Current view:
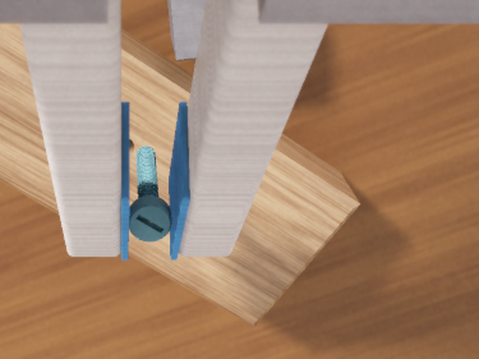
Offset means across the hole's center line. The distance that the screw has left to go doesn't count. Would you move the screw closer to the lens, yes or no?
No

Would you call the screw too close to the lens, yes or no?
Yes

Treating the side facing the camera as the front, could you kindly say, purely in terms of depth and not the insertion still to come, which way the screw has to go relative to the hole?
Toward the back

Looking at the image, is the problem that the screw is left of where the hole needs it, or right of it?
It's right of it.

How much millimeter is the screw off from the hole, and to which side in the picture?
4.7 mm to the right

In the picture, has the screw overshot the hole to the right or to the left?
It has overshot to the right.

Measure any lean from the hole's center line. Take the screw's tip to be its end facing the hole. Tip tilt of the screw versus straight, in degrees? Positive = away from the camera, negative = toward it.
-2°

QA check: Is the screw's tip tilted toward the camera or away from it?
The tip is tilted 2° toward the camera.
